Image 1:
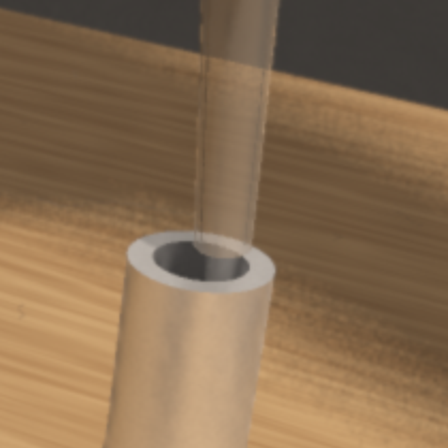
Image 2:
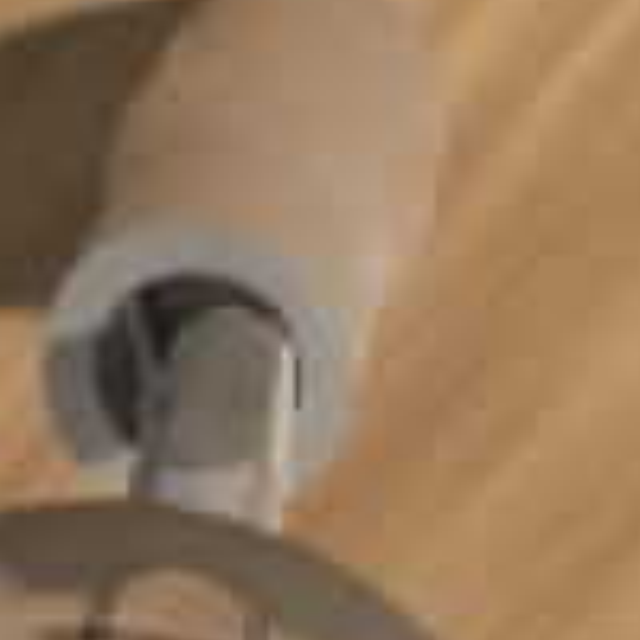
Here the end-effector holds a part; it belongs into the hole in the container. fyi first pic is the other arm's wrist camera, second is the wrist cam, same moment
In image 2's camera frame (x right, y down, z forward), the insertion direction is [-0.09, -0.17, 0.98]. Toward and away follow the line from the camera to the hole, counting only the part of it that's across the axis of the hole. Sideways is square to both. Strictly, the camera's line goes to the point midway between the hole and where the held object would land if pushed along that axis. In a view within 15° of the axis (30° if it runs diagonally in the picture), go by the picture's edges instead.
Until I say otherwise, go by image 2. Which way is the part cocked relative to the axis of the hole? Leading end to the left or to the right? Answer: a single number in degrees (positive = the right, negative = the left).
-3
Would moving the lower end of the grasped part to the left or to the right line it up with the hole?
left
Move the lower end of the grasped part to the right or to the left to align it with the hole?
left
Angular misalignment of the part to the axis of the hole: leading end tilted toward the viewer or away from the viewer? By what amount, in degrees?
toward, 4 degrees
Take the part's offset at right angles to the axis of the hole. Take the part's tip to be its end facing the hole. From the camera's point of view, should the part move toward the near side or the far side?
Toward the far side.
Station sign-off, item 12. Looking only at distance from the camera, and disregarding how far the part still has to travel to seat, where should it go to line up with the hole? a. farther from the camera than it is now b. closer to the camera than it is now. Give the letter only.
a
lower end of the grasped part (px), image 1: (222, 245)
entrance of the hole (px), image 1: (201, 261)
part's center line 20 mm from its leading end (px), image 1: (232, 102)
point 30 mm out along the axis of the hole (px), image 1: (231, 43)
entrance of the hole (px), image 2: (196, 373)
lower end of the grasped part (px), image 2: (233, 365)
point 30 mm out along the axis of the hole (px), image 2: (128, 549)
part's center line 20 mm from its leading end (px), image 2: (203, 505)
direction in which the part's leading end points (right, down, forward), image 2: [-0.12, -0.25, 0.96]
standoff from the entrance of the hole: 3.4 mm
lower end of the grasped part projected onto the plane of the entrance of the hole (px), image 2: (239, 348)
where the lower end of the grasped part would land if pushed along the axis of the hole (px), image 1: (219, 269)
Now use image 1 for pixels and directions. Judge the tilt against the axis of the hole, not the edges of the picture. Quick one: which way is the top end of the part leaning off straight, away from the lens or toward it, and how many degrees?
Toward the lens, 3°
